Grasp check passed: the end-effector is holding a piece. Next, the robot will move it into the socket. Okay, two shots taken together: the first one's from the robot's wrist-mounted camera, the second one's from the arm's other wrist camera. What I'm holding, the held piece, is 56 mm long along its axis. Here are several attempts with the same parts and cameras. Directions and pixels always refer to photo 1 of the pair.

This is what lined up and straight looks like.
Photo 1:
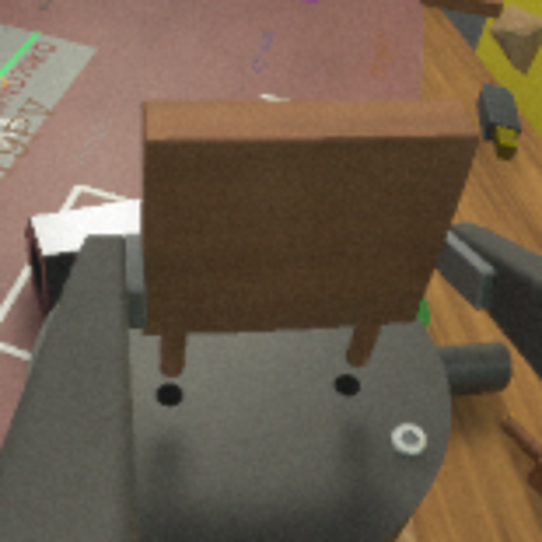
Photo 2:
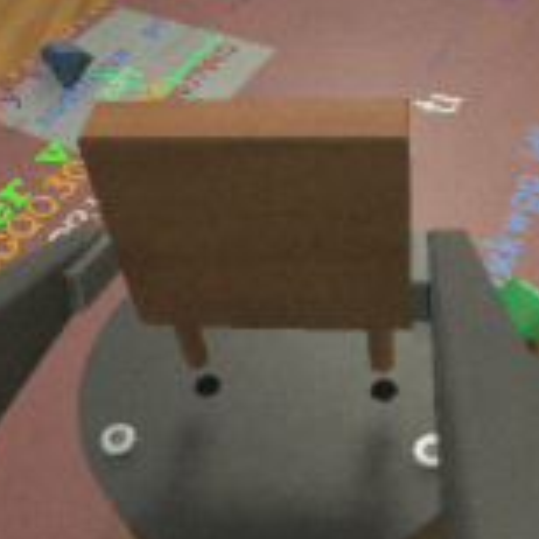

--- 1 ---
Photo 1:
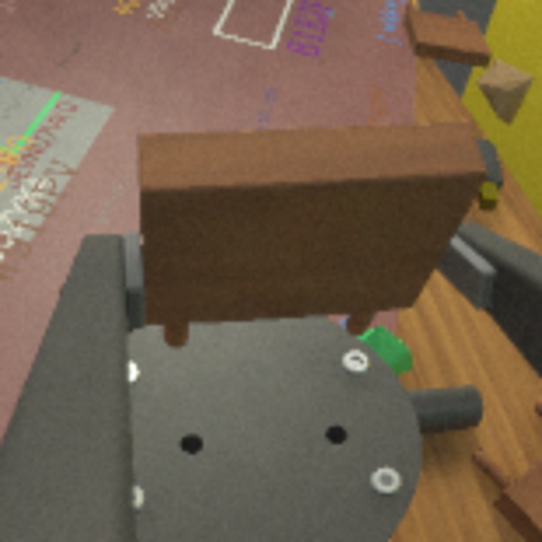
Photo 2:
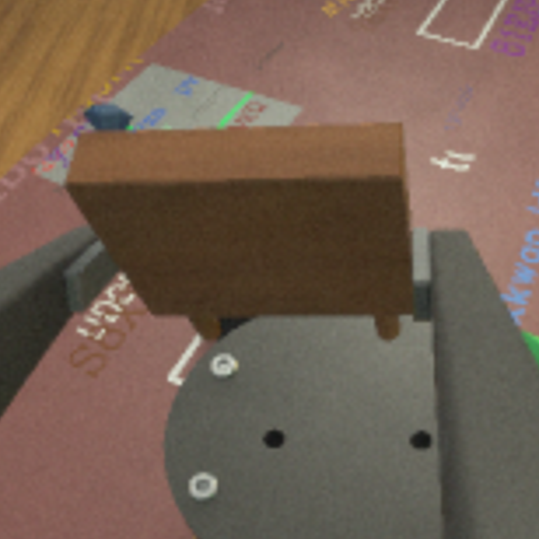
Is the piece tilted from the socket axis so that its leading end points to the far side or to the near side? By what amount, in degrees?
14 deg to the far side
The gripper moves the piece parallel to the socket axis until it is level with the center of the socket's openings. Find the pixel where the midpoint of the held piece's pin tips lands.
[242, 451]

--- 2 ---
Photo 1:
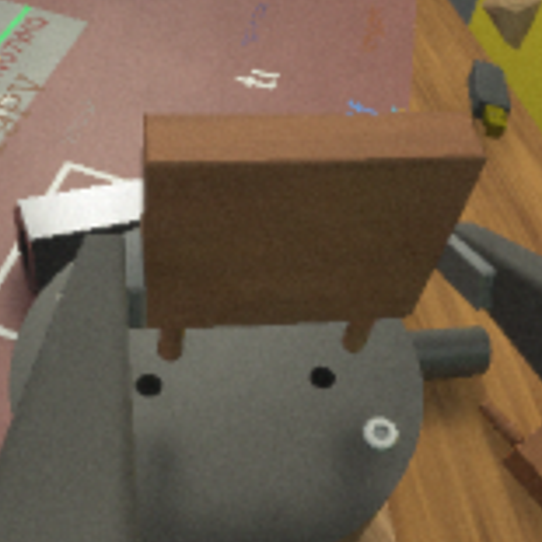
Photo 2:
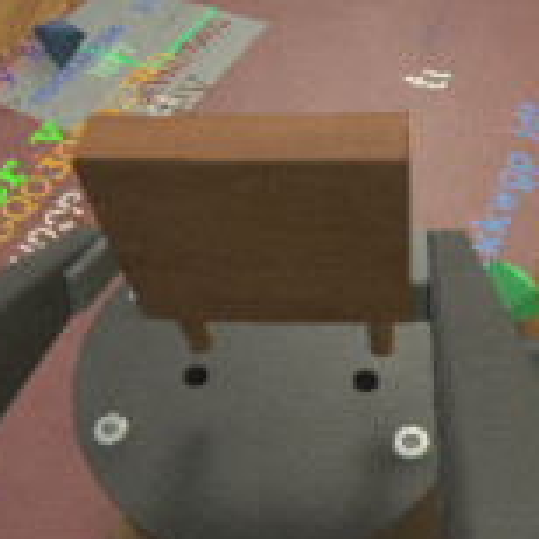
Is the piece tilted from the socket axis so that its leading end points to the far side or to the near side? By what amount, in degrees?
4 deg to the far side
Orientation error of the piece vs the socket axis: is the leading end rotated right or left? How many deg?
1 deg left
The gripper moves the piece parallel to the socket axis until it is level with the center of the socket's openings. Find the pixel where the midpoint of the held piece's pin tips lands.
[255, 380]

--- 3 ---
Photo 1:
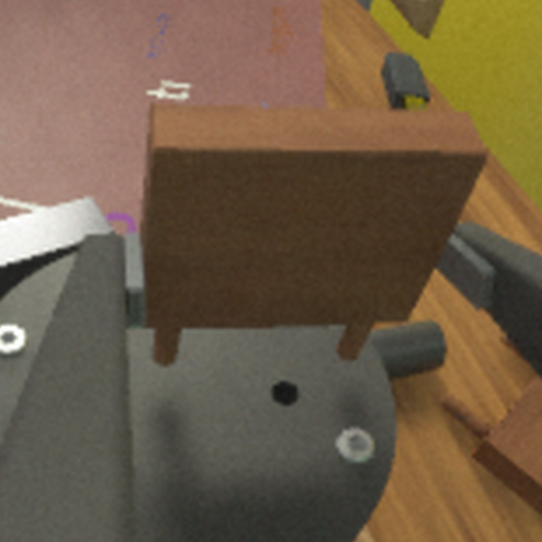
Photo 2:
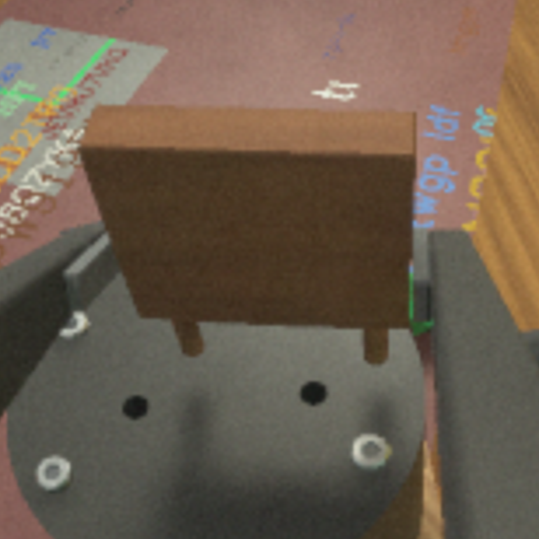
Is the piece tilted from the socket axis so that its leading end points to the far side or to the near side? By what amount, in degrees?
2 deg to the far side
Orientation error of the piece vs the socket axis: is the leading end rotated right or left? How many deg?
2 deg left
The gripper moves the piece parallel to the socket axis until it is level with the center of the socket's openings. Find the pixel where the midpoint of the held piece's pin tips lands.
[253, 374]
